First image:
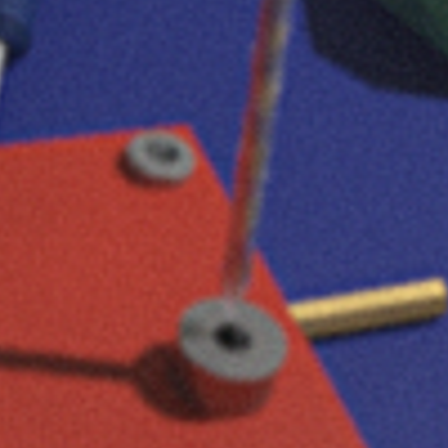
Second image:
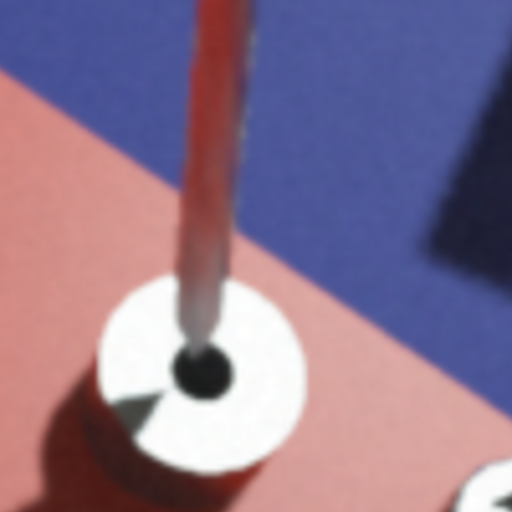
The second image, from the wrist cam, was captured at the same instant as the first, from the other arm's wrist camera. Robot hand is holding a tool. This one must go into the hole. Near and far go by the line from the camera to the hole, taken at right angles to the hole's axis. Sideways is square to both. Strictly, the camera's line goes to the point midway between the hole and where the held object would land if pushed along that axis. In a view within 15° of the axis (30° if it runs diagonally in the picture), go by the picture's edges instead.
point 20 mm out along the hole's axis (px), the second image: (311, 187)
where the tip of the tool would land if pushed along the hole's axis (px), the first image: (225, 332)
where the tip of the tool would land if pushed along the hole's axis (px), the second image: (185, 370)
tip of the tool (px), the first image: (229, 318)

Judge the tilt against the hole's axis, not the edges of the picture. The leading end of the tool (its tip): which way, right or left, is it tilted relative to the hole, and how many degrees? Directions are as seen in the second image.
Right, 11.6°

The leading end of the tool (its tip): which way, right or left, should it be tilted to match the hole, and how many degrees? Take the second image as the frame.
Left, 11.6°

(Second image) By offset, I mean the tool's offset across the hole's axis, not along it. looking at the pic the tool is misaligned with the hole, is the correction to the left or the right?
to the right

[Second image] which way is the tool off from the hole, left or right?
left
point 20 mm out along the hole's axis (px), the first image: (288, 175)
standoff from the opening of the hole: 2 mm
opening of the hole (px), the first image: (232, 337)
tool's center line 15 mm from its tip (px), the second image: (209, 192)
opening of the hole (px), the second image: (202, 371)
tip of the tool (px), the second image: (194, 355)
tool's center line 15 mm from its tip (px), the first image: (250, 177)

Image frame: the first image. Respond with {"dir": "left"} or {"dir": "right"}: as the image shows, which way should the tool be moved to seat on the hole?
{"dir": "right"}

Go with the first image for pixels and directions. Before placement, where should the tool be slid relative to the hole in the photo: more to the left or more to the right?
It should be slid more to the right.
